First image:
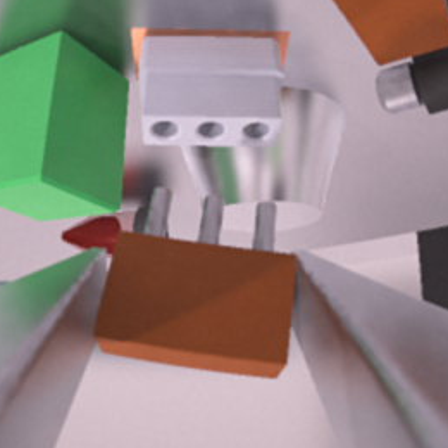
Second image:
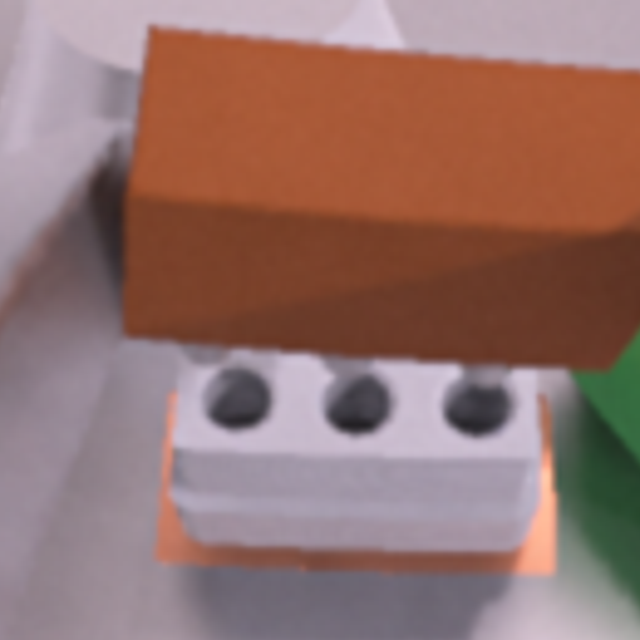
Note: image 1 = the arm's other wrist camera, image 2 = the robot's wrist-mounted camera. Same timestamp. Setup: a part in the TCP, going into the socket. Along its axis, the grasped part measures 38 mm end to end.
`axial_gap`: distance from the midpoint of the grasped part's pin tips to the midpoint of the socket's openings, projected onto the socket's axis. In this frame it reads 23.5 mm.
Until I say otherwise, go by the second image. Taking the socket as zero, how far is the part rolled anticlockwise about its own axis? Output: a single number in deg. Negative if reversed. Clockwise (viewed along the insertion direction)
0
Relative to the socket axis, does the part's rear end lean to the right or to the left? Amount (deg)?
Right, 8°
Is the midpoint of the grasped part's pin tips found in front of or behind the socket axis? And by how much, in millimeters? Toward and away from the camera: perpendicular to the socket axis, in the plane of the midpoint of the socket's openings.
In front, 4.6 mm
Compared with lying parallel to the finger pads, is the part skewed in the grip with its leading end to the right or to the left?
Left
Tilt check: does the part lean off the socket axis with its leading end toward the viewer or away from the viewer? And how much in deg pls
0°
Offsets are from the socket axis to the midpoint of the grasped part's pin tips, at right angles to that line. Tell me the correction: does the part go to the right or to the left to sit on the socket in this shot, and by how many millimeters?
To the right, 0.8 millimeters
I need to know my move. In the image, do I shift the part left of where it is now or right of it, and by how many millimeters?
Right of it, 0.8 mm
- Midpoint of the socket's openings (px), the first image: [210, 132]
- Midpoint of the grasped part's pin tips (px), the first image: [214, 199]
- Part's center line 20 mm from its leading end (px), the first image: [202, 279]
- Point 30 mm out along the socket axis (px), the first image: [211, 234]
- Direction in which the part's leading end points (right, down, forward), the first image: [0.17, -0.76, 0.63]
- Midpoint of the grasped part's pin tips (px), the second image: [347, 353]
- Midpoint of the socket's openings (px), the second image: [356, 400]
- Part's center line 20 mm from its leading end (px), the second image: [382, 253]
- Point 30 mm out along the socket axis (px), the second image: [354, 273]
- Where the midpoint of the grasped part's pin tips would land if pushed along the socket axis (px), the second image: [349, 443]
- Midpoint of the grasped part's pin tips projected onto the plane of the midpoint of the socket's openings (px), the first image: [213, 120]
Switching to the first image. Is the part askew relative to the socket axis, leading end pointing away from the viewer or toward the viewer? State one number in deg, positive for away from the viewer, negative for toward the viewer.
+1
